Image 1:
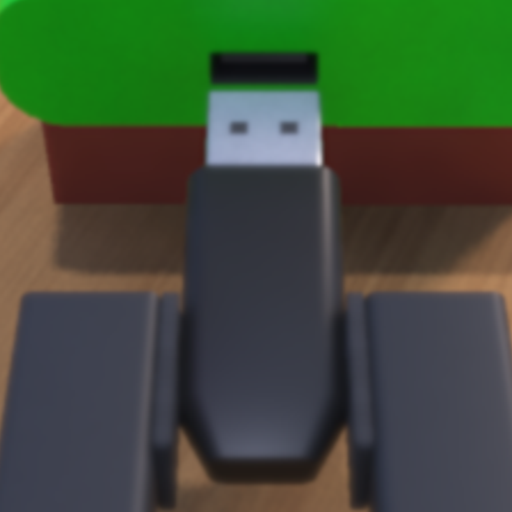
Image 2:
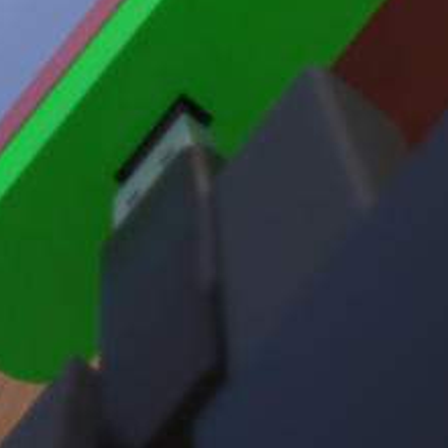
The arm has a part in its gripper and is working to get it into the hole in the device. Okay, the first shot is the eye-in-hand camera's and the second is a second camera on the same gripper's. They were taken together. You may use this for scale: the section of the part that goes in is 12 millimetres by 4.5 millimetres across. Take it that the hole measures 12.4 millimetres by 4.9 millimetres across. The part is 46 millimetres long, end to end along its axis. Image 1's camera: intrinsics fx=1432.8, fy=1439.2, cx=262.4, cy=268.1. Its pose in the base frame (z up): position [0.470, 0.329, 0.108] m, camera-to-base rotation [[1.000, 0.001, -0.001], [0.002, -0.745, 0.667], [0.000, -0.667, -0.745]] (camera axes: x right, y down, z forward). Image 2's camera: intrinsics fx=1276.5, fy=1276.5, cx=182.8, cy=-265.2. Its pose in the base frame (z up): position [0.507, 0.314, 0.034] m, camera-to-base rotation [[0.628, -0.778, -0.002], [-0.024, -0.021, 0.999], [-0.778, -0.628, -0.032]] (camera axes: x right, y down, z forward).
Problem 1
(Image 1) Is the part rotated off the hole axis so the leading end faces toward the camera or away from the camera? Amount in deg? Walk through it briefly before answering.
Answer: If it were straight, the part would be seen about 42° from end-on
It's seen about 45° from end-on
Its back end leans 45 - 42 = 3° away from the camera, so its leading end points toward the camera
=> Toward, 3°

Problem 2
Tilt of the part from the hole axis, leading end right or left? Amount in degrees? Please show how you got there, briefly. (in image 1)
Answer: Leading end at [264, 105]
30 mm back along its center line: [263, 325]
If it were straight, that would be at [263, 315]
The difference has a component of 0.8 px left
At about 10.35 px/mm, that's 0.8 / 10.35 = 0.1 mm
Its back end leans asin(0.1 / 30) = 0° that way
=> 0°

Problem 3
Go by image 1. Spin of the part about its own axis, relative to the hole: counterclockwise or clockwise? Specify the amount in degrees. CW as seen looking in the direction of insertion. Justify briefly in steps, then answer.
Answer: Across its leading end, its midline runs from [209, 105] to [318, 105]
Matched to the hole, that would run from [209, 105] to [318, 105]
So it's rolled about 0°
=> 0°
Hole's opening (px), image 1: [264, 68]
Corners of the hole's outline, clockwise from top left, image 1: [208, 51], [319, 51], [318, 85], [210, 84]
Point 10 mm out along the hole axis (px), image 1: [263, 129]
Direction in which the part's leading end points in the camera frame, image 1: [0.00, -0.78, 0.63]
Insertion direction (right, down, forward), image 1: [0.00, -0.75, 0.67]
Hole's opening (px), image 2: [163, 148]
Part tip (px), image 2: [164, 168]
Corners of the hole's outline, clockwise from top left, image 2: [181, 91], [216, 118], [145, 205], [111, 178]
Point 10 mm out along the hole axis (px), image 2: [164, 181]
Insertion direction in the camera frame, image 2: [-0.02, -0.02, 1.00]
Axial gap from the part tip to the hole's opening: 6.2 mm
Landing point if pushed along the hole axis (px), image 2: [164, 148]
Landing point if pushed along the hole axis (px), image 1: [264, 68]

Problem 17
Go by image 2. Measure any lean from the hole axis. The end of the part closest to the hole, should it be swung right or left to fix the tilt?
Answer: It should be swung right.

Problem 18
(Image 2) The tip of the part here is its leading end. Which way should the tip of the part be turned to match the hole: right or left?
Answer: Right
